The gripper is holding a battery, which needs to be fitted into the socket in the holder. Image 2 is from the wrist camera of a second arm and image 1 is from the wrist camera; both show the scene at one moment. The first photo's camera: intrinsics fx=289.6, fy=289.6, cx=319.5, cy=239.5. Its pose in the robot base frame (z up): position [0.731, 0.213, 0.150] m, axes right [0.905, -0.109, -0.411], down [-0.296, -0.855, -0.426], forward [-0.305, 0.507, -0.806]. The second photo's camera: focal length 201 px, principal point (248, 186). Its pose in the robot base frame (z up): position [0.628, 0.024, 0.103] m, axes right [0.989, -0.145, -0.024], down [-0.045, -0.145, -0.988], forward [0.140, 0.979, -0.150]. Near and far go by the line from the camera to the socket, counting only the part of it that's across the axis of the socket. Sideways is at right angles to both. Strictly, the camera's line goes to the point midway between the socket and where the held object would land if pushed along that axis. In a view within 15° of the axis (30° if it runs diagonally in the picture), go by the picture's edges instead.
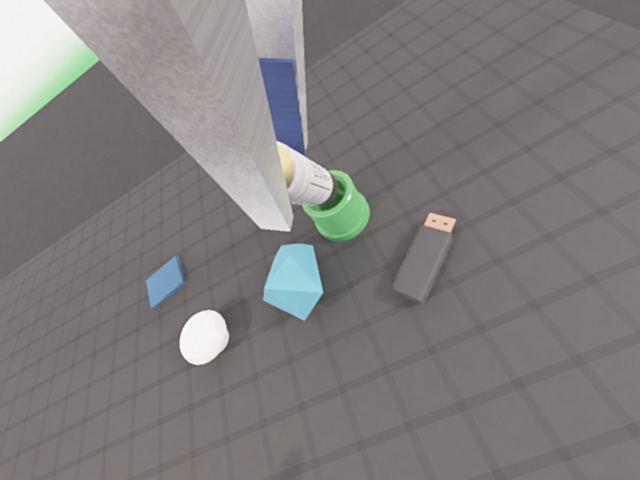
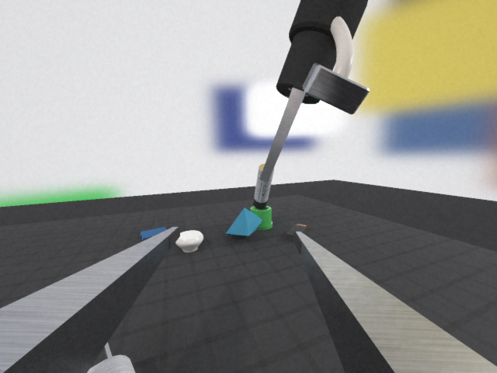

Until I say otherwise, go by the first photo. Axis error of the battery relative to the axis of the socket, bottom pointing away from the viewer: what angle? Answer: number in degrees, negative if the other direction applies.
32
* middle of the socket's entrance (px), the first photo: (325, 192)
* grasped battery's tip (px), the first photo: (320, 187)
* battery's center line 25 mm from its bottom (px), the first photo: (307, 183)
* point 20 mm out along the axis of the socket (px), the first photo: (311, 172)
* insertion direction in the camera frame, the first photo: [0.41, 0.43, 0.81]
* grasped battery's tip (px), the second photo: (259, 204)
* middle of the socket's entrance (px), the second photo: (260, 207)
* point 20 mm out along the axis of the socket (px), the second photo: (260, 195)
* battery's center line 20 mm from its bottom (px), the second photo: (261, 195)
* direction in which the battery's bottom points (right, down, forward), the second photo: [-0.09, 0.76, 0.65]
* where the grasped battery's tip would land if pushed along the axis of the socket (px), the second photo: (259, 207)
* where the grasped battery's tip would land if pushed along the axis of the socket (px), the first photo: (323, 193)
